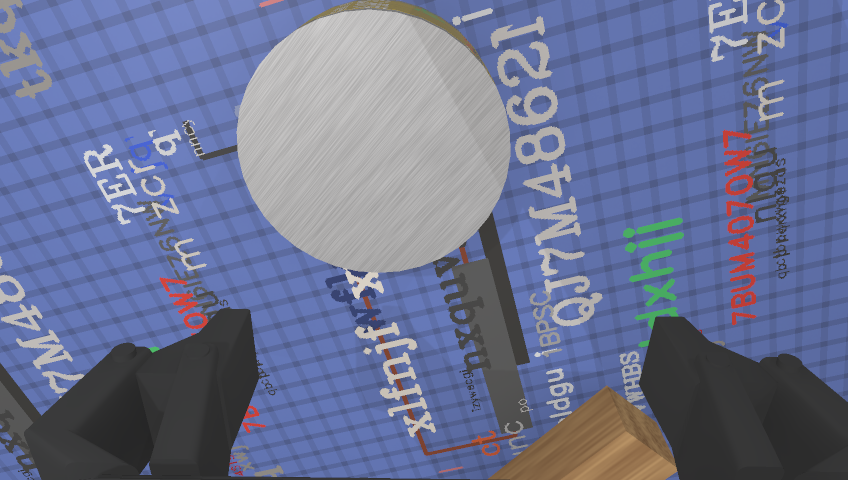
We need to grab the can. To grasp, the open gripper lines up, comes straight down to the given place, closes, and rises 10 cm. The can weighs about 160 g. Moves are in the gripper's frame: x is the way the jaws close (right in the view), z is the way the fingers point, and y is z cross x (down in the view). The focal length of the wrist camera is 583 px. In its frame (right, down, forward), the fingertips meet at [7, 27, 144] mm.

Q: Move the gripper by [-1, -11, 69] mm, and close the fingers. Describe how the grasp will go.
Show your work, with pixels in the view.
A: Open fingertips: [298, 194] and [579, 200]
Their height above the table: 24 mm
Way in: a finger hits the can at [289, 178].
Answer: A finger hits the can on the way in.
